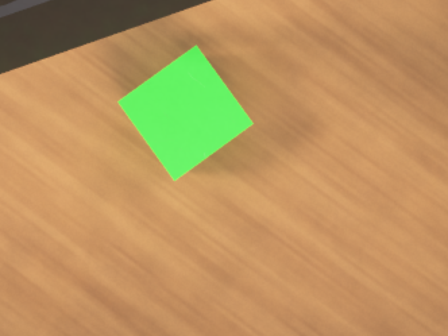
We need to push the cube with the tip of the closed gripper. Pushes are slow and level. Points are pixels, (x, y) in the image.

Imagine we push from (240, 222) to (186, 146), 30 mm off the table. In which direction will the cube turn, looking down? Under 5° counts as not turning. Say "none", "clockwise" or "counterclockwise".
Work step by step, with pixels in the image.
In the image, it goes mostly up.
The center of mass is at (185, 113).
The push's line passes left of the center of mass.
Pushing up, left of the center of mass, turns it clockwise.
Answer: clockwise
